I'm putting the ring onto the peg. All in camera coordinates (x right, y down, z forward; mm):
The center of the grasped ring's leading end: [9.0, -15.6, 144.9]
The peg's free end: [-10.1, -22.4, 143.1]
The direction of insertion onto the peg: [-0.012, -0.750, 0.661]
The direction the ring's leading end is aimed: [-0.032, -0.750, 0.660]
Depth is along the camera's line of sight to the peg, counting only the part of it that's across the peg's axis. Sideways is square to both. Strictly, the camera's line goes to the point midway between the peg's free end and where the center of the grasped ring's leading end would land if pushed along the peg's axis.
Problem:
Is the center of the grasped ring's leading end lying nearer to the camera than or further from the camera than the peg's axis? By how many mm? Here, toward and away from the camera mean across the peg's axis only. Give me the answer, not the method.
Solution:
6.0 mm further
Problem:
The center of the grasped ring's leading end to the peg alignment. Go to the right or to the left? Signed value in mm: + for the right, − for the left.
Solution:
-19.0
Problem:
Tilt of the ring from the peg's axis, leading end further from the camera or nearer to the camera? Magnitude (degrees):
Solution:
0°
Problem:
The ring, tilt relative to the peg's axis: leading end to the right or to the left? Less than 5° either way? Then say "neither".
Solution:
neither
